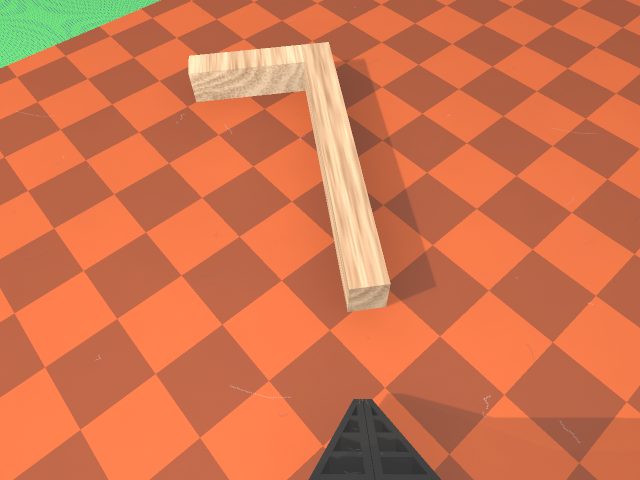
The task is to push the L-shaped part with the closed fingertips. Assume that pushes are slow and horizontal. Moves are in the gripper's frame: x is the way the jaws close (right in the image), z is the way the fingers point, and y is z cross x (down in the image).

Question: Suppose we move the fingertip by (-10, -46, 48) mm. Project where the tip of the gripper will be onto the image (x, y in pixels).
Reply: (333, 255)

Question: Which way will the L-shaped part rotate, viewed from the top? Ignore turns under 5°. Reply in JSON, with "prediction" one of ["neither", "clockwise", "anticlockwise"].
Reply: {"prediction": "neither"}
